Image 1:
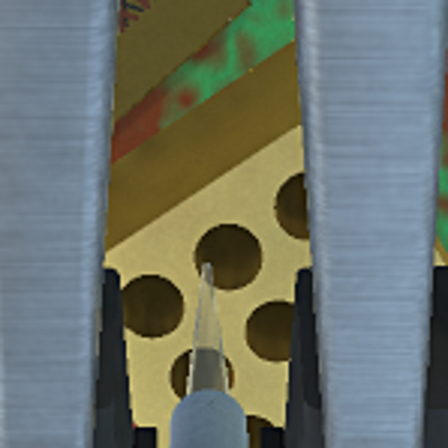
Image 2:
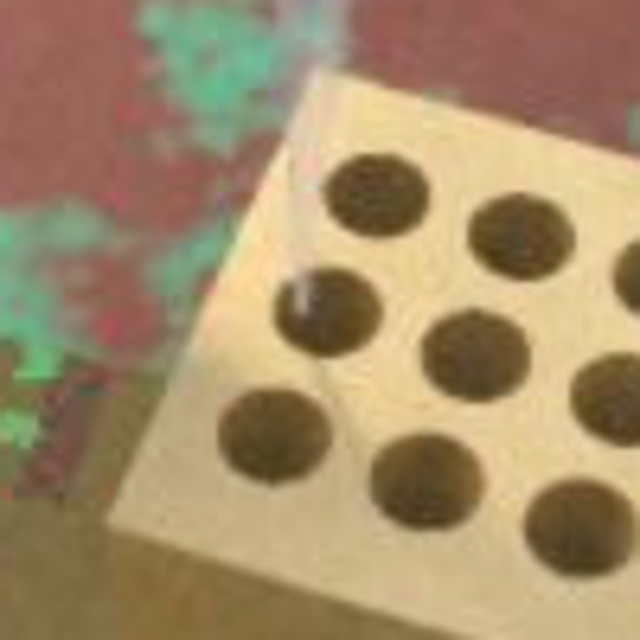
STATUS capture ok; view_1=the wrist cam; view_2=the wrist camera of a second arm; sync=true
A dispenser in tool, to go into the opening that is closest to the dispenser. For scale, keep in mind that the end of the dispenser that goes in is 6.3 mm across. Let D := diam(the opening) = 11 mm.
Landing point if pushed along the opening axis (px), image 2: (300, 330)
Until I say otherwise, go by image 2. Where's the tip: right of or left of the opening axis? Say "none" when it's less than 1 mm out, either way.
Left
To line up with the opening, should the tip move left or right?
Right
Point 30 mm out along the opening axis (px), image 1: (232, 330)
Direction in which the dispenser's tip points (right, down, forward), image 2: [-0.08, 0.59, 0.80]
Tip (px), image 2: (300, 310)
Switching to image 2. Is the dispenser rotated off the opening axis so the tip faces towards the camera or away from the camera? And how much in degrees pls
Away, 1°
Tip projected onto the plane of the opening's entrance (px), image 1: (207, 258)
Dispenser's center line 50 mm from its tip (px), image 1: (208, 414)
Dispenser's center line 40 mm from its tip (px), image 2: (312, 42)
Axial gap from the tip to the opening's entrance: 3.3 mm
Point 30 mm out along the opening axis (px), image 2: (332, 115)
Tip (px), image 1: (207, 265)
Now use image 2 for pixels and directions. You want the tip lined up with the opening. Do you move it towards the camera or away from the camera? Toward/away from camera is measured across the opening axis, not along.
Away
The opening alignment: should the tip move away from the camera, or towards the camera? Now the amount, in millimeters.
Away, 2.2 mm
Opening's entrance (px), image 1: (228, 257)
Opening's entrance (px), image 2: (327, 311)
